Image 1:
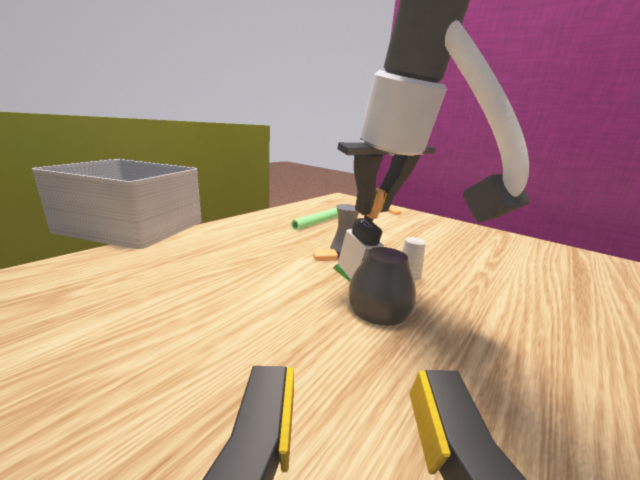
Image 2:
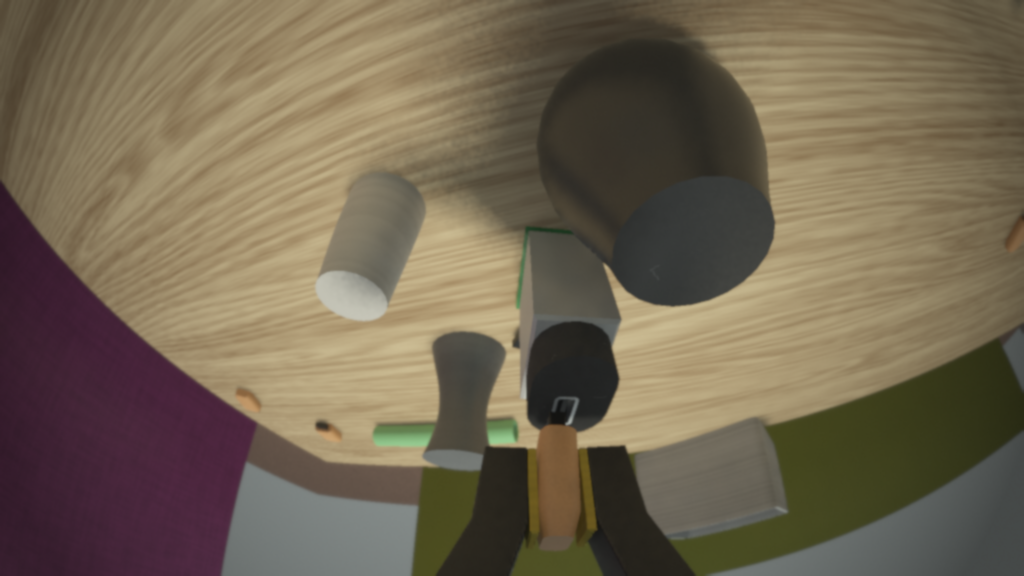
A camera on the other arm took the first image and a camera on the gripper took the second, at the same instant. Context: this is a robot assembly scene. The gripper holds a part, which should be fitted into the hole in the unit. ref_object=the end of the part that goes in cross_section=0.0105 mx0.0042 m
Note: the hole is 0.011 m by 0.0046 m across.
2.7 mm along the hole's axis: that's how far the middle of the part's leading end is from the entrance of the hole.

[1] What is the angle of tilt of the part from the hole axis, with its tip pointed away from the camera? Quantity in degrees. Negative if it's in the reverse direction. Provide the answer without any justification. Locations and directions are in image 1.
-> -2
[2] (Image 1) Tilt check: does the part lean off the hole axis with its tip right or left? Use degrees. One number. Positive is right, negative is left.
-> -1
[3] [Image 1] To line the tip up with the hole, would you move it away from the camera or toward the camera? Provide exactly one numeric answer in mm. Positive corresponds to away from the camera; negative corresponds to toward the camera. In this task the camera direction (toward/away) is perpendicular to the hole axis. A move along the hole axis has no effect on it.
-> -2.5
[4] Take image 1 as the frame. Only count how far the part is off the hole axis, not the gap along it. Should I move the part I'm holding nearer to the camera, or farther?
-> I should move it nearer.
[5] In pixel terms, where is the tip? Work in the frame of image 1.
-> [368, 220]
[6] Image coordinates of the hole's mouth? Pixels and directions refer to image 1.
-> [366, 223]
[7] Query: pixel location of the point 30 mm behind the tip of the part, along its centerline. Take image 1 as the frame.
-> [377, 192]
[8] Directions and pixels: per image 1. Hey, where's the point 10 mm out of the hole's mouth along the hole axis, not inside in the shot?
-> [368, 214]
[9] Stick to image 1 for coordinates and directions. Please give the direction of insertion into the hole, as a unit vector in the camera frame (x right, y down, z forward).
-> [-0.17, 0.83, 0.53]
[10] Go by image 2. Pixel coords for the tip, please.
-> [554, 422]
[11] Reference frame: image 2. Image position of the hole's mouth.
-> [563, 411]
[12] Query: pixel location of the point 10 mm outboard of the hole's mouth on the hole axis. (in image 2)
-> [566, 443]
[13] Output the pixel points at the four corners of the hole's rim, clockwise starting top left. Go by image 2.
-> [558, 398], [576, 399], [568, 423], [551, 422]
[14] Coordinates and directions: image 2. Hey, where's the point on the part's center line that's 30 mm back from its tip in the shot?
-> [555, 531]
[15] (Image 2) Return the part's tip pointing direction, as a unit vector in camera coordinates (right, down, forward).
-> [0.06, -0.59, 0.80]
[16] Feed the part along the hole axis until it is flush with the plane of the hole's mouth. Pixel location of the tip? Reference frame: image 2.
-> [554, 414]
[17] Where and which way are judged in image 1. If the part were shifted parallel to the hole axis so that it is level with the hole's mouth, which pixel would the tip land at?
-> [367, 222]
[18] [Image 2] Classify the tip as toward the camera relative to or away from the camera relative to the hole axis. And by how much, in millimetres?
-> Away, 0.8 mm
